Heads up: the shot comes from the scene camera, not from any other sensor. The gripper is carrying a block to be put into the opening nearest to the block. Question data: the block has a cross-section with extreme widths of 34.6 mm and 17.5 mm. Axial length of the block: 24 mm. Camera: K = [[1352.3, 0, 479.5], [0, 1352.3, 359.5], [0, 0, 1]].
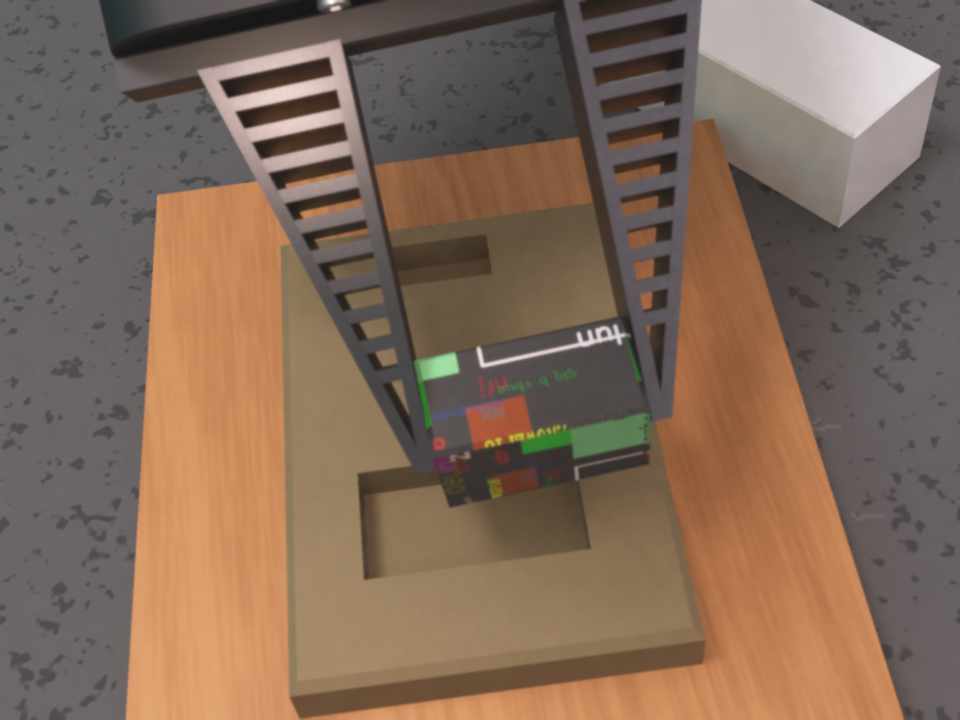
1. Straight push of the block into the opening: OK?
Not yet. Tilt the block's top 11° farther from the camera, pivoting on its lower end. Roll it 4° clockwise, as seen from its top. Shift the block 13.2 mm left and 6.3 mm closer to the camera. Then slide it straight in.
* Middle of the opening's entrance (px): (470, 510)
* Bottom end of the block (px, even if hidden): (538, 441)
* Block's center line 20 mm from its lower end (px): (531, 392)
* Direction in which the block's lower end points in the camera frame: [0.10, 0.44, 0.89]
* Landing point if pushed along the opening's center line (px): (541, 470)
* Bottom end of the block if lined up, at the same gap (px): (466, 482)
